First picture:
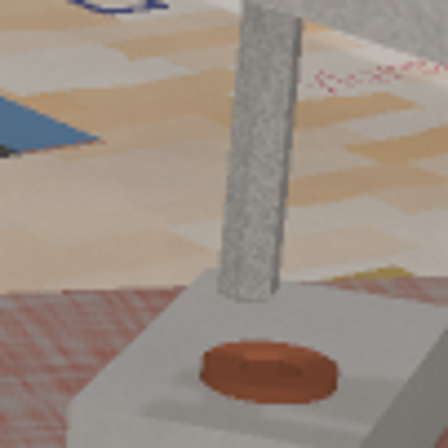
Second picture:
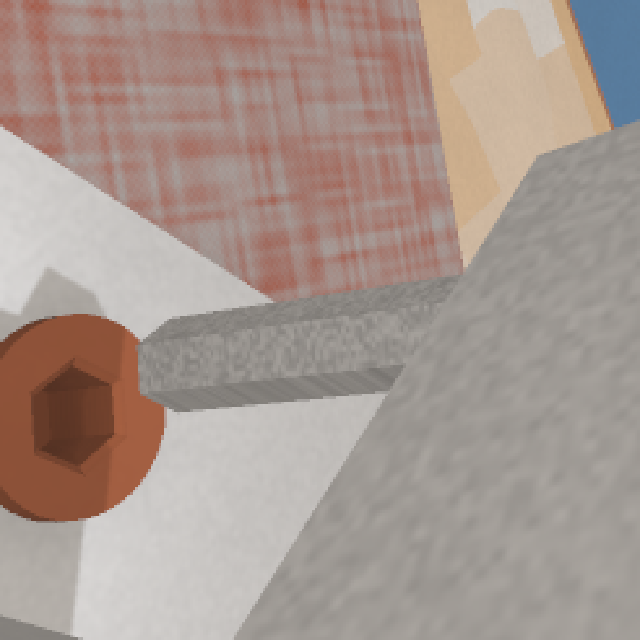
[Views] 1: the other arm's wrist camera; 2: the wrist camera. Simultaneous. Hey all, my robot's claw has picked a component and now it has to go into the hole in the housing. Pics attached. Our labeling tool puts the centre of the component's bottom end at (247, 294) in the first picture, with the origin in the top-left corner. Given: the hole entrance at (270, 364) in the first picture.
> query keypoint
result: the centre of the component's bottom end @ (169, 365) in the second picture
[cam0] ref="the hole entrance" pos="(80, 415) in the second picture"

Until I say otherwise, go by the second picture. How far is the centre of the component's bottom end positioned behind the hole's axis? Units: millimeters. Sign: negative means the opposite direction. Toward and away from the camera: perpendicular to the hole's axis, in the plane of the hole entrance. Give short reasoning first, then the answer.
The second picture: tip at (169, 365), hole at (80, 415)
The first picture: tip at (247, 294), hole at (270, 364)
Let g be the gap along the axis, d the offset away from the second picture's camera, and s the offset downward in the second picture
s ≈ -2.4 mm
In the second picture it looks 5.0 mm out along the axis: 0.59 g + 0.81 d + 0.02 s = 5.0
In the first picture it looks 6.4 mm out along the axis: 0.94 g + 0.34 d + 0.09 s = 6.4
Solving: g = 6.5 mm, d = 1.5 mm
Answer: 1.5
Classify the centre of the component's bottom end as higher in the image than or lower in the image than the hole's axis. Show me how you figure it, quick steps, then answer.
Tip at (169, 365), hole at (80, 415)
Gap along the axis ≈ 6.5 mm
Pushed straight in, it lands at (99, 374)
Its miss has a component of 37.8 px toward the top of the picture
Scale that way ≈ 15.79 px/mm
Offset = 37.8 / 15.79 = 2.4 mm
Answer: higher
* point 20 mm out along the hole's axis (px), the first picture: (288, 161)
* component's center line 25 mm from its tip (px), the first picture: (271, 34)
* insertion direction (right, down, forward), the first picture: [-0.06, 0.93, 0.36]
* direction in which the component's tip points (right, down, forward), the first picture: [-0.06, 0.93, 0.36]
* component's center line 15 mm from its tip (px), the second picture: (354, 342)
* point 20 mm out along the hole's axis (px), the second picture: (318, 389)
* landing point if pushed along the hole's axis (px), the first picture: (241, 359)
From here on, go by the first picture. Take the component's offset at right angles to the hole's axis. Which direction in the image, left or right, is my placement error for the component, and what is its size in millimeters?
Left, 2.7 mm
